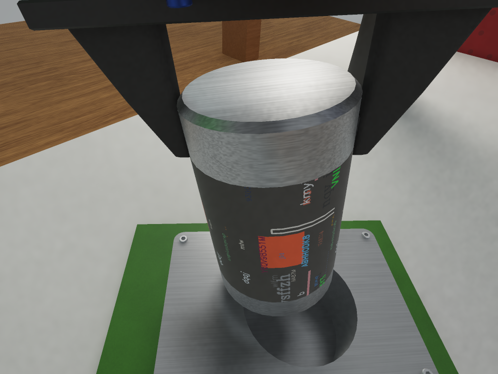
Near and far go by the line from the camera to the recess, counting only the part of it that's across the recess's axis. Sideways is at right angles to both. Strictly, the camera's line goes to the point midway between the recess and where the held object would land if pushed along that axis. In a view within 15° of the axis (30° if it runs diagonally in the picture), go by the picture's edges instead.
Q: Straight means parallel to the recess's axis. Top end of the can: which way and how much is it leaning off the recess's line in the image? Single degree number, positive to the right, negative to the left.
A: -10°

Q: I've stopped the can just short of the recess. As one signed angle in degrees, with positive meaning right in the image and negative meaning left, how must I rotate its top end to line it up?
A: 10°

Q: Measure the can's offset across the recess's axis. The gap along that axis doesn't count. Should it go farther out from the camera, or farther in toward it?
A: Farther in toward the camera, 7.9 mm.

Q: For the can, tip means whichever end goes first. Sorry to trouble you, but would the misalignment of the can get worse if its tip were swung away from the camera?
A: No

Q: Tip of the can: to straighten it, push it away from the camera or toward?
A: Away

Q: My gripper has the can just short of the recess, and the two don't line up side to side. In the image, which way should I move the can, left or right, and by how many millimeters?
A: Right, 16.2 mm

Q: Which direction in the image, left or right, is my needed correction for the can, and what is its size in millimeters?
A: Right, 16.2 mm

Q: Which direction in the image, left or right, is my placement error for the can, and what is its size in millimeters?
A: Left, 16.2 mm
